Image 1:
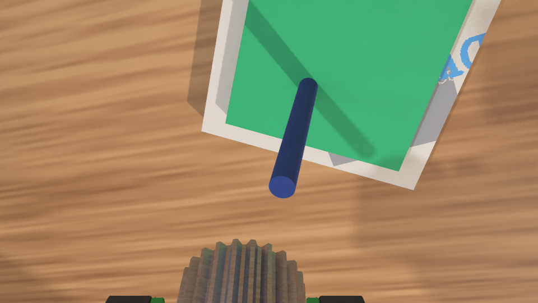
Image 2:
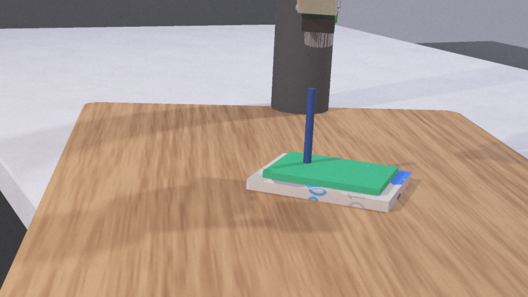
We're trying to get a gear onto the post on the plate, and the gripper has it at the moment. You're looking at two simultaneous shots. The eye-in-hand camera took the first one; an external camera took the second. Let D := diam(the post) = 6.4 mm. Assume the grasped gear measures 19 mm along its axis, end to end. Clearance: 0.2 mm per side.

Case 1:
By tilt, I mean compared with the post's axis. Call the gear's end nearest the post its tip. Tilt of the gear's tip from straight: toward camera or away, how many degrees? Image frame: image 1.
Away, 2°
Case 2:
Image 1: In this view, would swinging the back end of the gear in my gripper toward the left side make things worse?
No
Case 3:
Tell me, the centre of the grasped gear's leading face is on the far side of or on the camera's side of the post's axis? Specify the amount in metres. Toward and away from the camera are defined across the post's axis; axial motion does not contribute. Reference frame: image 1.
camera's side, 0.0022 m
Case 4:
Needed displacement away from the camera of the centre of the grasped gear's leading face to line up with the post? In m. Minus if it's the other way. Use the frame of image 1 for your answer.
0.0022
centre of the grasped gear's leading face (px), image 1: [243, 286]
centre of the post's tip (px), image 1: [282, 187]
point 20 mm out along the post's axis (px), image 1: [267, 243]
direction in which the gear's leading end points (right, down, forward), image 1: [0.00, -0.51, 0.86]
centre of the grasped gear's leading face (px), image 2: [318, 43]
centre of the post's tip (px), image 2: [311, 88]
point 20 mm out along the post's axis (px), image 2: [313, 62]
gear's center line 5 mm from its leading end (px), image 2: [318, 37]
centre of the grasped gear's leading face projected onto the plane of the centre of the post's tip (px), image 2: [315, 88]
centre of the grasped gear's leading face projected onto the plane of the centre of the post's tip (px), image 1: [274, 177]
